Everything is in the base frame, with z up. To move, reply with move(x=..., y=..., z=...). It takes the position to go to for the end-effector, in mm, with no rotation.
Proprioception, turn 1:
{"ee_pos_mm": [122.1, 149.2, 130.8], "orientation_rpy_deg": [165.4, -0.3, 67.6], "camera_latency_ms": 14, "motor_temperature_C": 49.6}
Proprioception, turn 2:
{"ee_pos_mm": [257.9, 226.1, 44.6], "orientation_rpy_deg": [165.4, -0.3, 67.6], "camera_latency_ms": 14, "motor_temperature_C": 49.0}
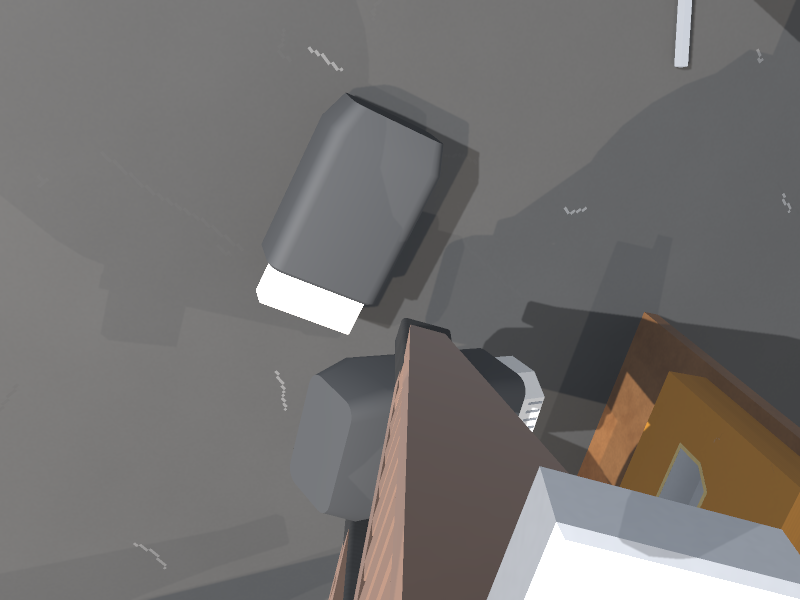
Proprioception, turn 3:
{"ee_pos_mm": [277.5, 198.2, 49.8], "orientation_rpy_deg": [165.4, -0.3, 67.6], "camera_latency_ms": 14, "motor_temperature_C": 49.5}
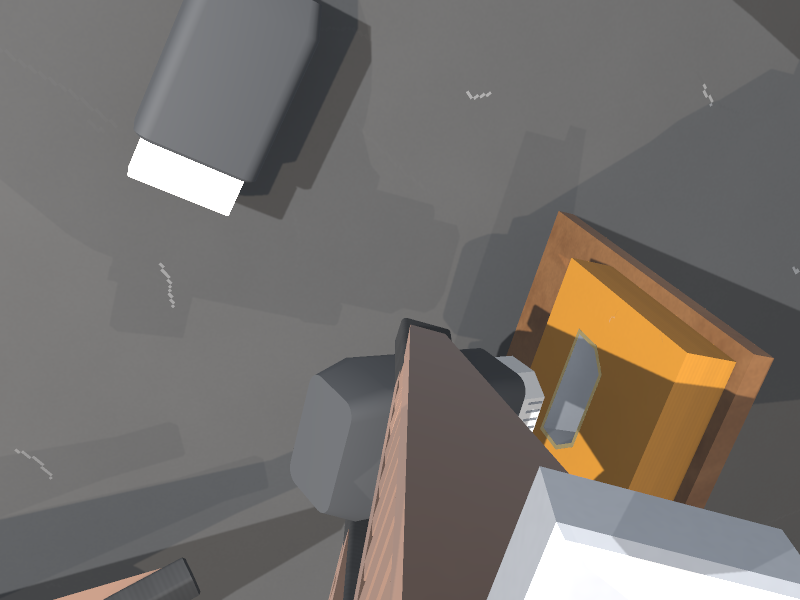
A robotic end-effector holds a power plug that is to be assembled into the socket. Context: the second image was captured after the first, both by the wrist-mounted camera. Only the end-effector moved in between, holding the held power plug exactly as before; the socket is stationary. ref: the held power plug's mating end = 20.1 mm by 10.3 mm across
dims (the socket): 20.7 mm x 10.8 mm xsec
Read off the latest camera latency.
14 ms
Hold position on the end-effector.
move(x=277.5, y=198.2, z=49.8)
